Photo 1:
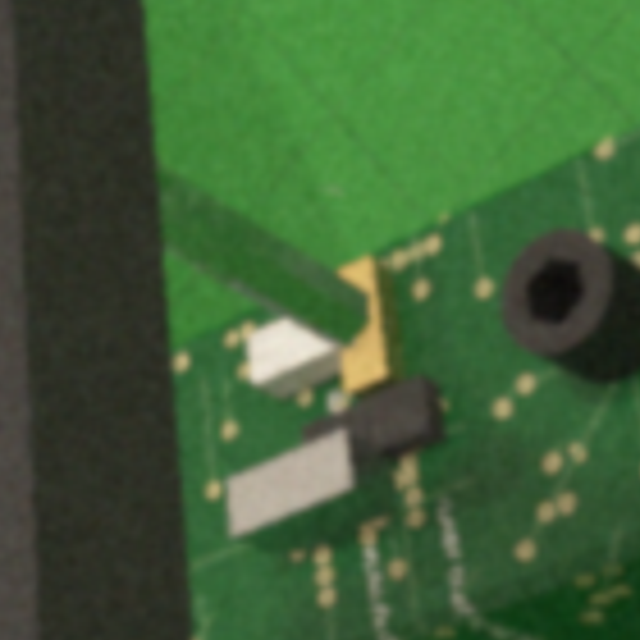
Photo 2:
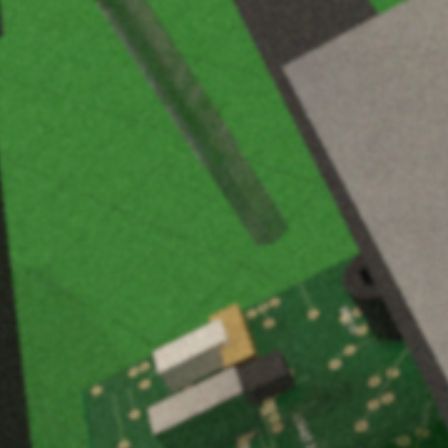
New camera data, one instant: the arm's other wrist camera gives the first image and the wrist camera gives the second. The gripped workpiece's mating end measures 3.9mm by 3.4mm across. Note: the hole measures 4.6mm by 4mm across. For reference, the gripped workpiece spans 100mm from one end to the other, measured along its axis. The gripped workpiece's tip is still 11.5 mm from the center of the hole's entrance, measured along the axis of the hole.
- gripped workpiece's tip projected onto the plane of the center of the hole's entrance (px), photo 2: x=328, y=320
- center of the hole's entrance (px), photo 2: x=380, y=269

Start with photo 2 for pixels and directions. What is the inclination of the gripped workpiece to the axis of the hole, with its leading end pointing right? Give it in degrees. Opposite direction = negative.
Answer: 0

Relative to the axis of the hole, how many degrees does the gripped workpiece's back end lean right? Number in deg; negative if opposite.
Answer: 0
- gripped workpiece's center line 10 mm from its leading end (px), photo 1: x=234, y=250
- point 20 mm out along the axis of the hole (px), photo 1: x=338, y=167

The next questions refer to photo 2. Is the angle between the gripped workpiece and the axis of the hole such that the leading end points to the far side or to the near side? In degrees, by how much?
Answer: 3° to the near side

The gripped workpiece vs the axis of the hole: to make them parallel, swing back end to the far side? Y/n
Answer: no

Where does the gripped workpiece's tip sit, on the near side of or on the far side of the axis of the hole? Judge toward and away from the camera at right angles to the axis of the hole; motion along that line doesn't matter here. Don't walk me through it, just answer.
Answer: near side

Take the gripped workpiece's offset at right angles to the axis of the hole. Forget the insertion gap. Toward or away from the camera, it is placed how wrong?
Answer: Too much toward the camera
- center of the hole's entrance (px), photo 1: x=554, y=290
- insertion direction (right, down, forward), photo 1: [0.73, 0.42, 0.53]
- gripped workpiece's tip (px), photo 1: x=350, y=319
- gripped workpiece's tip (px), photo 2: x=271, y=233
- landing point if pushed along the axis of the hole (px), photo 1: x=472, y=383
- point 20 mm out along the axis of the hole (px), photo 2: x=283, y=115

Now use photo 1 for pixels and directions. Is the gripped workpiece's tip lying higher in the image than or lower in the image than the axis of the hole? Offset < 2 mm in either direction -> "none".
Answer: lower
